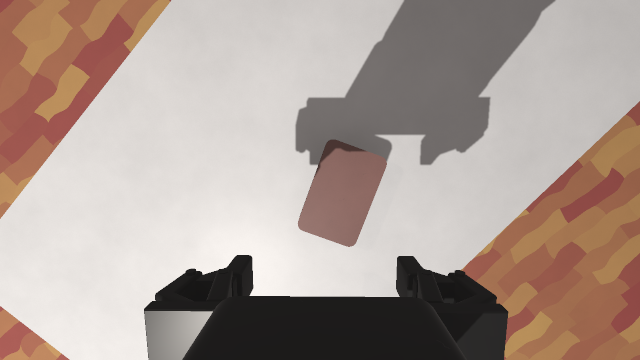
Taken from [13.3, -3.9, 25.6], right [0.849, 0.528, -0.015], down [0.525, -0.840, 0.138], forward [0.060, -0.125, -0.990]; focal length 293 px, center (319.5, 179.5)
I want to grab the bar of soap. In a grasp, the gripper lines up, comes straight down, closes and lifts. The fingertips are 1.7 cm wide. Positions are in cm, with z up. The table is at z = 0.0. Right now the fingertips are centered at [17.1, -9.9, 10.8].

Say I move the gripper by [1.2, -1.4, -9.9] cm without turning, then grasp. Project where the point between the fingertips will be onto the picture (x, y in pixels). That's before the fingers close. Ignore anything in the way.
[327, 241]

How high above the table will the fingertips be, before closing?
0.8 cm

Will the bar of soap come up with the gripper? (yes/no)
no

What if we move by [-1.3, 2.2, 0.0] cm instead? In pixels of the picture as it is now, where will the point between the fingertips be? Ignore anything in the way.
[325, 226]

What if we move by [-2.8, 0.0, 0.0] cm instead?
[279, 245]

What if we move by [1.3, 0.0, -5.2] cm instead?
[339, 249]

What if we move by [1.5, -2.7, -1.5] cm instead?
[322, 310]
